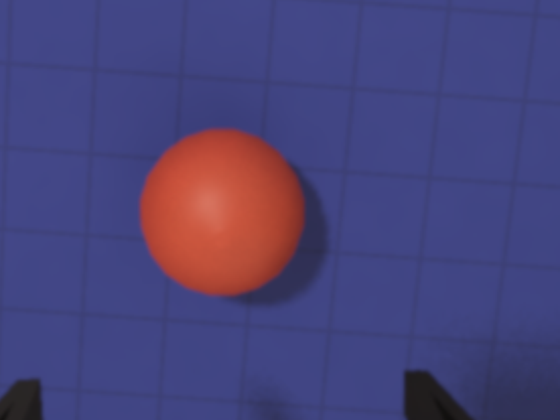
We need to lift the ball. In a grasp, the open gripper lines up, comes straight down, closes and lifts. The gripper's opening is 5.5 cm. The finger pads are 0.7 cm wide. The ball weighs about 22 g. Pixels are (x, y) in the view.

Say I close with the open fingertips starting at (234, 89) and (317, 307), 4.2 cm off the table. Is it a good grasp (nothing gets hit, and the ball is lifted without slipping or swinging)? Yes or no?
No
